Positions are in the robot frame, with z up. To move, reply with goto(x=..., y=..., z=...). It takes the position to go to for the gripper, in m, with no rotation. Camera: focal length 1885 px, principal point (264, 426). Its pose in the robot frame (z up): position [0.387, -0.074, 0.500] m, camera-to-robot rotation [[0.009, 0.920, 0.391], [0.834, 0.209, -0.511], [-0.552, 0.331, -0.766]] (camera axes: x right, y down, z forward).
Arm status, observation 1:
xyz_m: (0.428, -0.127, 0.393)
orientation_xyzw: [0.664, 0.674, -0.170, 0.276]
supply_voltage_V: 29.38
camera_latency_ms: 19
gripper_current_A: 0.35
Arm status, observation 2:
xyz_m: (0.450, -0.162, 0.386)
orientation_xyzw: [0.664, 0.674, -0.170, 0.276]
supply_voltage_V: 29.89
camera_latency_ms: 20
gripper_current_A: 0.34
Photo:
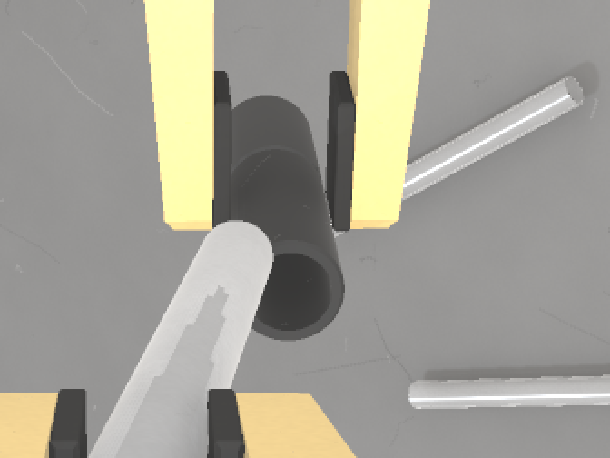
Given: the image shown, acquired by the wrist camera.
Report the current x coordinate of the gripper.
0.450 m

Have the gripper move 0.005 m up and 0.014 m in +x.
goto(x=0.464, y=-0.162, z=0.391)

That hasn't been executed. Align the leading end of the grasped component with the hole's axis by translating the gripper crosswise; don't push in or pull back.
goto(x=0.456, y=-0.157, z=0.382)
